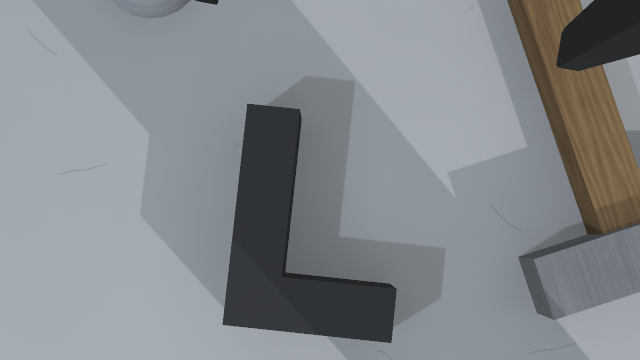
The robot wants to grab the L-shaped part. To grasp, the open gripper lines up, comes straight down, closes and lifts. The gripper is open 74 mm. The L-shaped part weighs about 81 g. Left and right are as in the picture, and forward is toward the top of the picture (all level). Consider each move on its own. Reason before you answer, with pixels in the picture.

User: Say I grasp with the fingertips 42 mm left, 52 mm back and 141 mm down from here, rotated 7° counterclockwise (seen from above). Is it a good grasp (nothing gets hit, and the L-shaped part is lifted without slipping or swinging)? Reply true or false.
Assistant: Open fingertips: (156, 237) and (346, 250)
Their height above the table: 40 mm
Way in: clear.
Between the pads: nothing. They close 9 mm short of it.
Answer: false

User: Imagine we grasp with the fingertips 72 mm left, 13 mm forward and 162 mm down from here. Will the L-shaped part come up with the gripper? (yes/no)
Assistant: Open fingertips: (98, 72) and (271, 104)
Their height above the table: 19 mm
Way in: a finger hits the L-shaped part at (268, 106).
Answer: no
